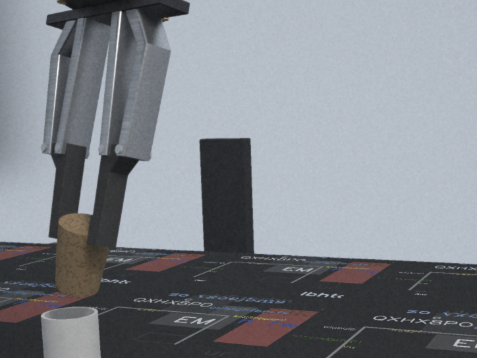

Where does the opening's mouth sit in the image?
(69, 313)
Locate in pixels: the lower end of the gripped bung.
(77, 286)
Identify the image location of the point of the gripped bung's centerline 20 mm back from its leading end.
(81, 253)
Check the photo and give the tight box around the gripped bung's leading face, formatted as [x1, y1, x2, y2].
[55, 276, 98, 296]
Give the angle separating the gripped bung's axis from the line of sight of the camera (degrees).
62
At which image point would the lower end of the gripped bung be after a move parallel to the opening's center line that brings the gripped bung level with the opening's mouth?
(79, 315)
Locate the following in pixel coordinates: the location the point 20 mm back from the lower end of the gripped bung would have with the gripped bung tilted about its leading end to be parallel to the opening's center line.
(74, 249)
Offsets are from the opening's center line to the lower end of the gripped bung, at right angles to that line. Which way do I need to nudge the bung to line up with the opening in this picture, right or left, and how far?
Left, 5.0 mm
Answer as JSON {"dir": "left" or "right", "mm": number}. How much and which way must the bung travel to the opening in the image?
{"dir": "left", "mm": 5.0}
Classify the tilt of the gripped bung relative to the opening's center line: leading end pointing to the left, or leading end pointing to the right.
left
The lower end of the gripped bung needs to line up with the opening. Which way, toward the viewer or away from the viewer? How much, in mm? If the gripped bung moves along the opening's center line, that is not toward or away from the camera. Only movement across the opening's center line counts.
Unclear from this view: somewhere between 3.0 mm toward and 8.0 mm away. I'd look again from closer, or from another side.
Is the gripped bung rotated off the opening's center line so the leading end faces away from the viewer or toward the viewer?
away
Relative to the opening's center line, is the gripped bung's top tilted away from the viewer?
no
